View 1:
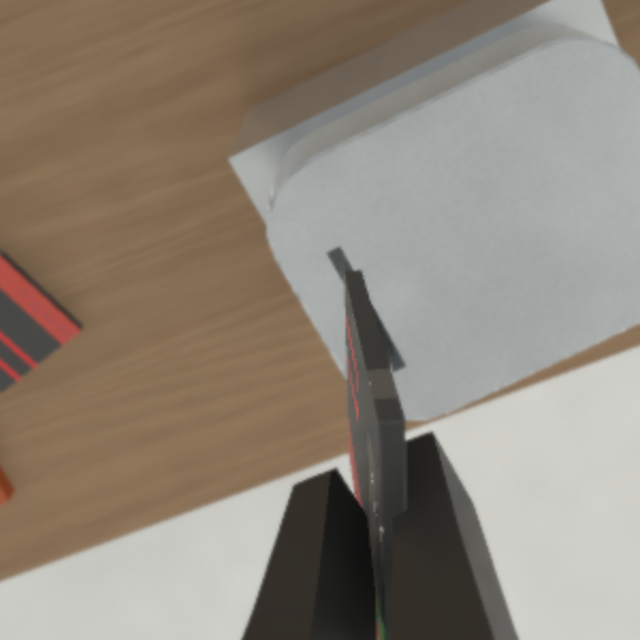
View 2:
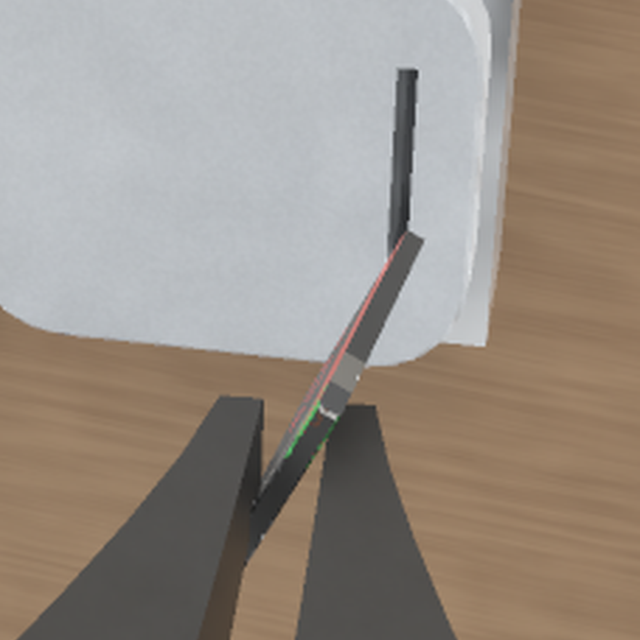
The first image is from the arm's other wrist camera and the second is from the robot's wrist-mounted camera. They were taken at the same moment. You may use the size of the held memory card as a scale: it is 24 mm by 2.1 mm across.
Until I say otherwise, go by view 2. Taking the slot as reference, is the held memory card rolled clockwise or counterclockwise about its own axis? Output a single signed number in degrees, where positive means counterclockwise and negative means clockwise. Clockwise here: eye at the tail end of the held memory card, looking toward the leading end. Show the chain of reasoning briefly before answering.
Across its leading end, its midline runs from (354, 314) to (372, 325)
Matched to the slot, that would run from (353, 318) to (373, 321)
So it's rolled about 25° clockwise
Answer: -25
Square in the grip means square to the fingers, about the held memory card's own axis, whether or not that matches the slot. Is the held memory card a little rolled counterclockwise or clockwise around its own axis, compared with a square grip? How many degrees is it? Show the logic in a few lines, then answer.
Across its leading end, its midline runs from (354, 314) to (372, 325)
Square in the fingers, that would run from (353, 318) to (373, 321)
So it's rolled about 25° clockwise
Answer: Clockwise, 25 degrees
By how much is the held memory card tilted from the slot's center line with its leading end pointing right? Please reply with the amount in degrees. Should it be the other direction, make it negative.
4
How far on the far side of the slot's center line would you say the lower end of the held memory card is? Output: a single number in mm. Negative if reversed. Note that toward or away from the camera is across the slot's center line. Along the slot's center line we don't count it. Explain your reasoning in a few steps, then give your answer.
View 2: leading end at (363, 319), slot at (401, 167)
View 1: leading end at (355, 363), slot at (367, 311)
Let g be the gap along the axis, d the offset away from view 2's camera, and s the offset to the right in view 2
s ≈ 1.6 mm
In view 2 it looks 16.2 mm out along the axis: 0.36 g + 0.93 d - 0.01 s = 16.2
In view 1 it looks 6.0 mm out along the axis: 0.51 g - 0.85 d + 0.07 s = 6.0
Solving: g = 24.7 mm, d = 7.9 mm
Answer: 7.9
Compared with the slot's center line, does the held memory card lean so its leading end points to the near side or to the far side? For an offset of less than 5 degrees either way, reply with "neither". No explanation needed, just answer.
Near side
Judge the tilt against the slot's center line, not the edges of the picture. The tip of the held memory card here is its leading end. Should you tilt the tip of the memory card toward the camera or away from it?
away
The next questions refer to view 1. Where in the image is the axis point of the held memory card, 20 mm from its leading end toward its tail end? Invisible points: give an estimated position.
(375, 467)
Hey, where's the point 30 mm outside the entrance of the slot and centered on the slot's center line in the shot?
(383, 445)
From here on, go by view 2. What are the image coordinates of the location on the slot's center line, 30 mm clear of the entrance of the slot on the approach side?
(364, 269)
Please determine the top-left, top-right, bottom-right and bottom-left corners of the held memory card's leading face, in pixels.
(407, 228), (425, 239), (322, 405), (305, 395)
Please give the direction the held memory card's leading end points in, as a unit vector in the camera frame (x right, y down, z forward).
[0.23, -0.37, 0.90]
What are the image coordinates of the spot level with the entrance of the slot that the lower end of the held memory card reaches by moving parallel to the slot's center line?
(393, 230)
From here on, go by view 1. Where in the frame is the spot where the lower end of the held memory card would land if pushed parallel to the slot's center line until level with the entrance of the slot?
(347, 268)
